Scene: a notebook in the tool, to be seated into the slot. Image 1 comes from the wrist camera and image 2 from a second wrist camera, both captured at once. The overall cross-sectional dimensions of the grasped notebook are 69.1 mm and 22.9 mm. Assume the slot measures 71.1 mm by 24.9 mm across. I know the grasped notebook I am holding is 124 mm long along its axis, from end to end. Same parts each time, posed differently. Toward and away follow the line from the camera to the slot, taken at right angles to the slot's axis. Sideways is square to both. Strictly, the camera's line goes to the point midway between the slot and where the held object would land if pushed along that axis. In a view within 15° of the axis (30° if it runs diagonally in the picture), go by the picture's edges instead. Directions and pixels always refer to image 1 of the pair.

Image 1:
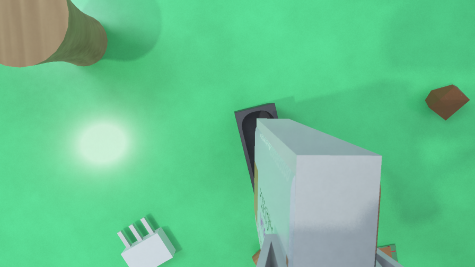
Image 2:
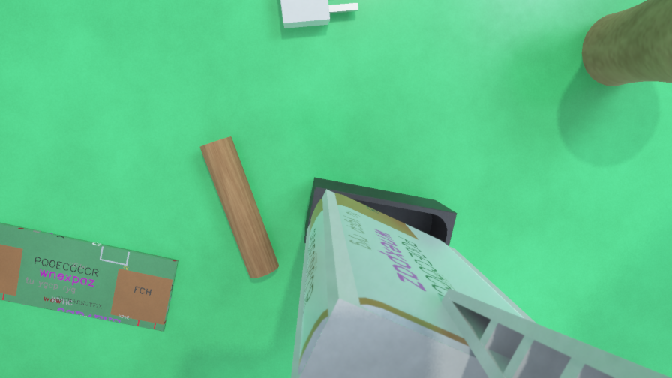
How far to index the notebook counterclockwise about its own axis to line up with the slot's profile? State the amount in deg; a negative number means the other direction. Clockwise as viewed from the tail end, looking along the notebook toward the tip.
14
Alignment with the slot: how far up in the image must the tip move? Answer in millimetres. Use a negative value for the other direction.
4.0
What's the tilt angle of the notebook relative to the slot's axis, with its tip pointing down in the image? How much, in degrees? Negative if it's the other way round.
-1
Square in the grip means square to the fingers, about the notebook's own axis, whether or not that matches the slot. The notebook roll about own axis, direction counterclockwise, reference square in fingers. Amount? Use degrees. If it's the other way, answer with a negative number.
0
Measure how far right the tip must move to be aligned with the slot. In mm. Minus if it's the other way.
-1.0
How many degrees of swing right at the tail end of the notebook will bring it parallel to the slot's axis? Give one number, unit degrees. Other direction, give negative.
0
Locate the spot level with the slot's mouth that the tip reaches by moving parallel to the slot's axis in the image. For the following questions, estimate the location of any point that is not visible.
[267, 163]

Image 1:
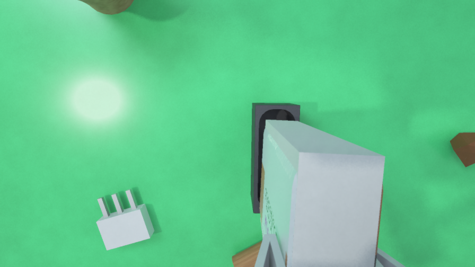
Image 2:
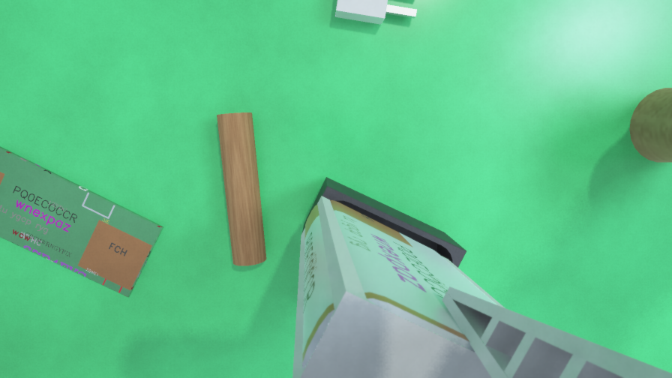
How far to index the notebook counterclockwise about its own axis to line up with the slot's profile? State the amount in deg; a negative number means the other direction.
2
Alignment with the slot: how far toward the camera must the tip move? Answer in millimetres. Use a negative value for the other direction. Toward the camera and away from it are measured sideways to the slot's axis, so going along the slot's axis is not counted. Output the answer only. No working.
5.6
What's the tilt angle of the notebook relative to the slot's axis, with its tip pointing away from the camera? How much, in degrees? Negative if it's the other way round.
2
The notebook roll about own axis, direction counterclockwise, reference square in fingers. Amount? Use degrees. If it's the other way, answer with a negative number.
-2
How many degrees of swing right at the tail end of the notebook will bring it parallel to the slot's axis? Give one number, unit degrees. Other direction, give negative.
1
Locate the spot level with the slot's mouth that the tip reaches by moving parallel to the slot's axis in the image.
[277, 169]

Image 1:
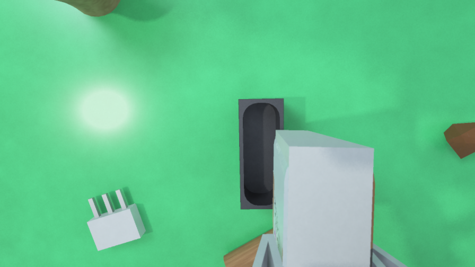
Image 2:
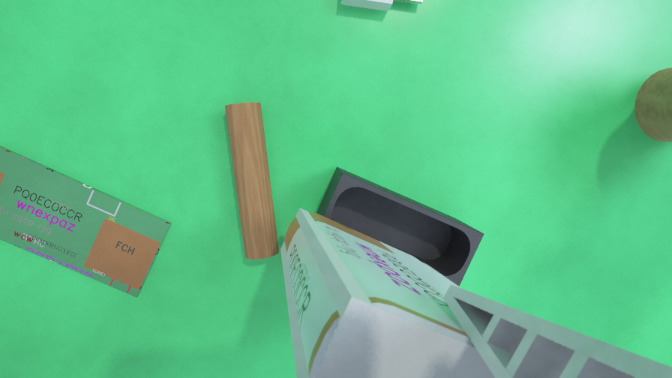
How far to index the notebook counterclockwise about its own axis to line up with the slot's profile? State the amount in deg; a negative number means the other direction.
2
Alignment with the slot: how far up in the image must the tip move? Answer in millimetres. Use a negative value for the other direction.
17.0
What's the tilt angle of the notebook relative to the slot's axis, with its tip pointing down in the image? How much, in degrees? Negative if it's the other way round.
4
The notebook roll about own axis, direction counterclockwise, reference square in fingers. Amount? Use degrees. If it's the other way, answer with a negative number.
0
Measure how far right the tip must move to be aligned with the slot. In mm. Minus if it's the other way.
-19.0
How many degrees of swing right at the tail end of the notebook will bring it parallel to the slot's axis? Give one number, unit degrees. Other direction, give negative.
4
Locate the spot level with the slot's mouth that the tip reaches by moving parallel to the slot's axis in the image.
[289, 179]

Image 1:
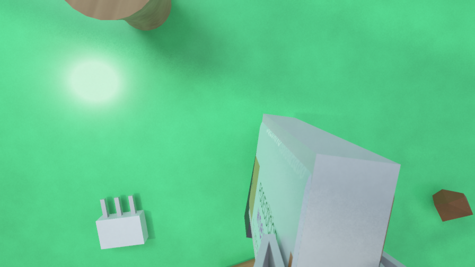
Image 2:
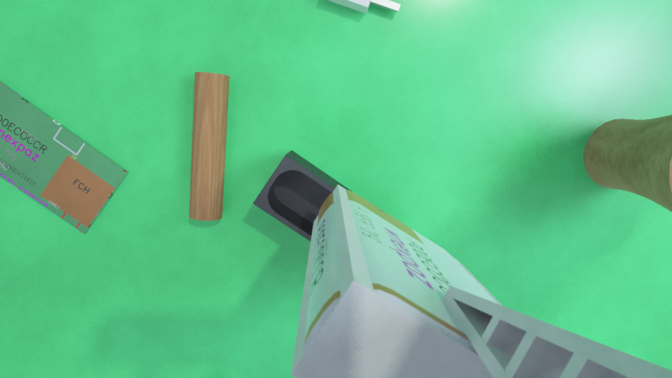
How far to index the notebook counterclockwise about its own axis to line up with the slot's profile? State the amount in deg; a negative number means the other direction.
-2
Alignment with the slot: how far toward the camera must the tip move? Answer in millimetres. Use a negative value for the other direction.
-25.4
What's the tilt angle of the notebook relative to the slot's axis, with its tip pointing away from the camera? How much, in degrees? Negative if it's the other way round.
0
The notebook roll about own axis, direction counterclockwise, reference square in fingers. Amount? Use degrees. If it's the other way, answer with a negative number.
-7
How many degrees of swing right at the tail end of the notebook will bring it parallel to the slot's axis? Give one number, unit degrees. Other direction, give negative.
0
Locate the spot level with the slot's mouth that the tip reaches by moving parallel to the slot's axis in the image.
[267, 160]

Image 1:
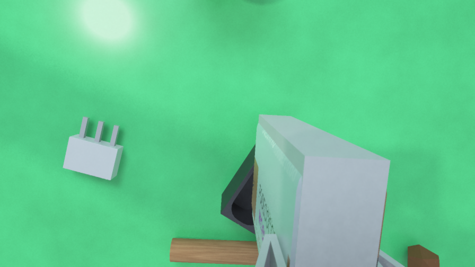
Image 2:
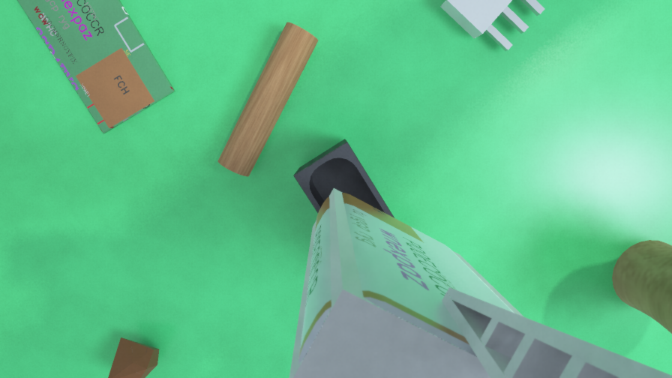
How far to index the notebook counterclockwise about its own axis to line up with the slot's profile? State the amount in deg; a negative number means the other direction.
-30
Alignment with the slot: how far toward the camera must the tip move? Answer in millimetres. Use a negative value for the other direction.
-10.6
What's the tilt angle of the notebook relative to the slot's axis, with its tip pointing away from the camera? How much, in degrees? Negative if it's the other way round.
1
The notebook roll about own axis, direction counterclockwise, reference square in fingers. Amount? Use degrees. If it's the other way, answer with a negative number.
-3
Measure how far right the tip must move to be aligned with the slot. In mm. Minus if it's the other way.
-5.7
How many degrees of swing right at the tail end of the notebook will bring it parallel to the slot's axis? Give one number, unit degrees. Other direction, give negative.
0
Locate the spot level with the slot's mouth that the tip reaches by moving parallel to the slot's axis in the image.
[269, 164]
